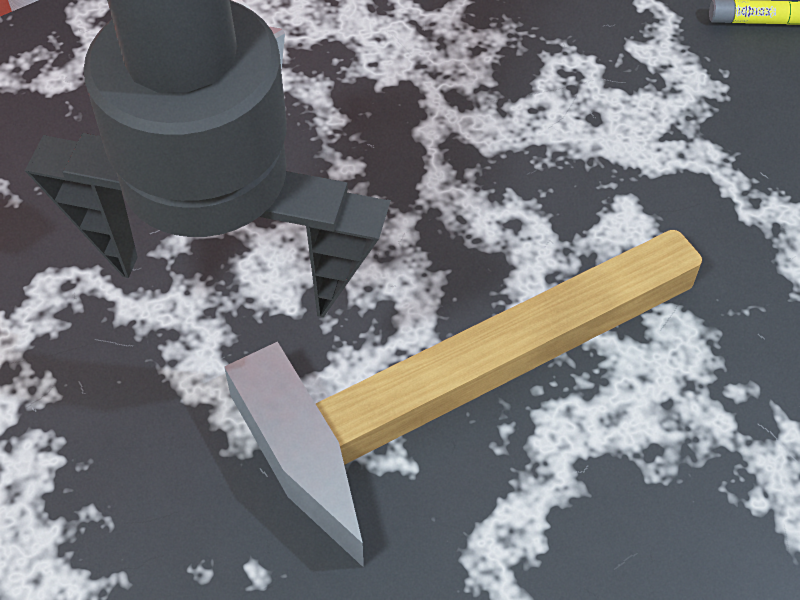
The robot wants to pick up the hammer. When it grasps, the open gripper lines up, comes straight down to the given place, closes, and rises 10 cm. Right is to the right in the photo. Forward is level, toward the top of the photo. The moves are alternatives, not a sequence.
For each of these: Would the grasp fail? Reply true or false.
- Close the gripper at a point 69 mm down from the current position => true
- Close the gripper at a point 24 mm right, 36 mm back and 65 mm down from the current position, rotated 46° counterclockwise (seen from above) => false
